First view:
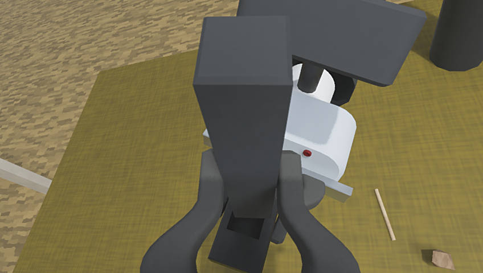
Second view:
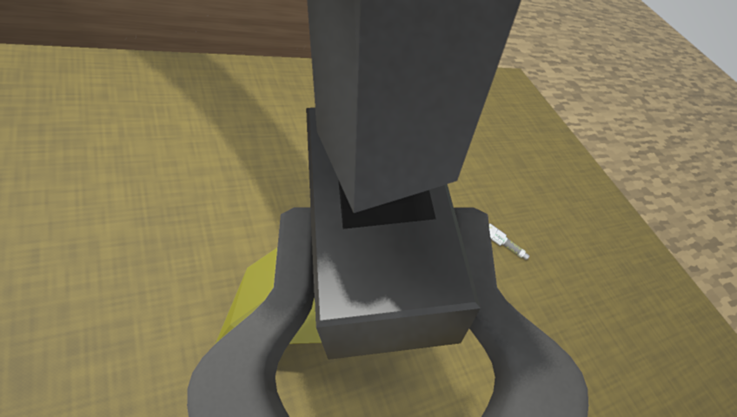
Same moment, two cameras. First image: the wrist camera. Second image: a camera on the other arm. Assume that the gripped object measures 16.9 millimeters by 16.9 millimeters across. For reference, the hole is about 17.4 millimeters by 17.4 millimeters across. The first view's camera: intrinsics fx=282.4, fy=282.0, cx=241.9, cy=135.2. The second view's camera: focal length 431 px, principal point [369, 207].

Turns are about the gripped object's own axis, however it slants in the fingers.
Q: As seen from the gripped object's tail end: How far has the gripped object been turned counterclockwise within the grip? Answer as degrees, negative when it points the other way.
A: -1
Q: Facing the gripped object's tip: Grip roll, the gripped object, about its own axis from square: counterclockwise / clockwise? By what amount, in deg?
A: 1° counterclockwise
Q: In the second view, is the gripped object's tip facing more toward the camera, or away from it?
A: Away
